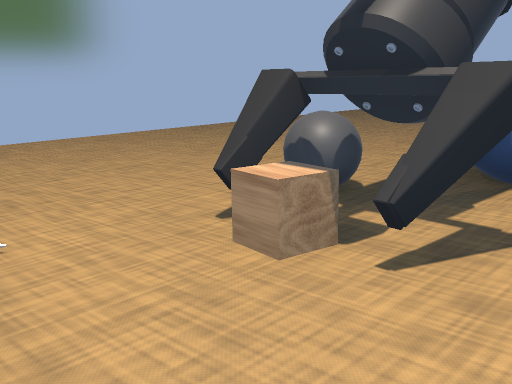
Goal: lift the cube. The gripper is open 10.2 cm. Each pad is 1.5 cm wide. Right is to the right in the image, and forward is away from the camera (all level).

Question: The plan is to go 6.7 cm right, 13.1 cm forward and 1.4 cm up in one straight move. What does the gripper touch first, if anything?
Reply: The ball
